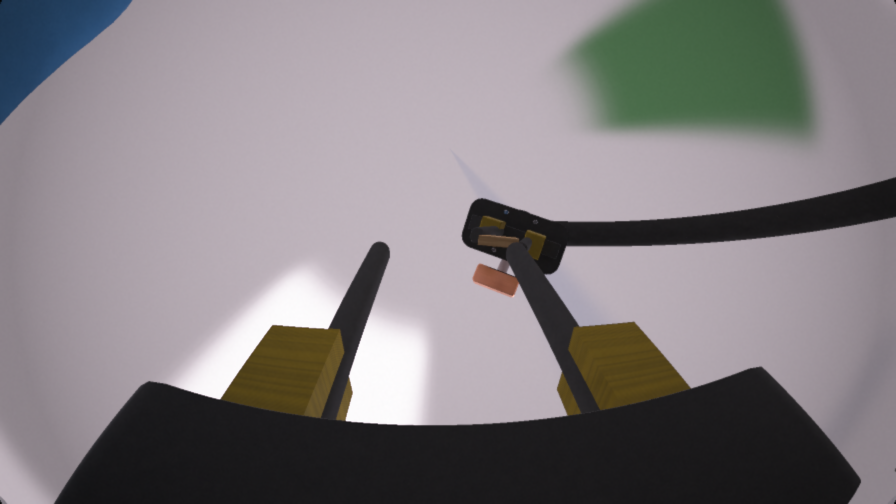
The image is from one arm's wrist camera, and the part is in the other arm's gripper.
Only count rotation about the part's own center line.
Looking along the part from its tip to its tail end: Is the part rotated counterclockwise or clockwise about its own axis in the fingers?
counterclockwise
